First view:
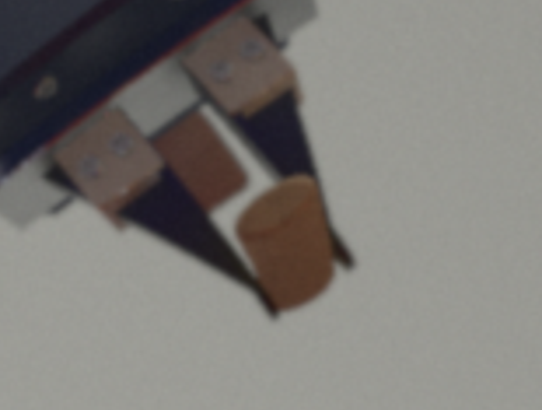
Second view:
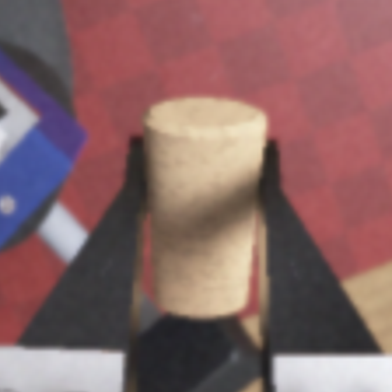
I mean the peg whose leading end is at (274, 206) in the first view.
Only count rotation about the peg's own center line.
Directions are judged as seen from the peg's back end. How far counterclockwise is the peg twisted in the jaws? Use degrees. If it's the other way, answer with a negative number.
0
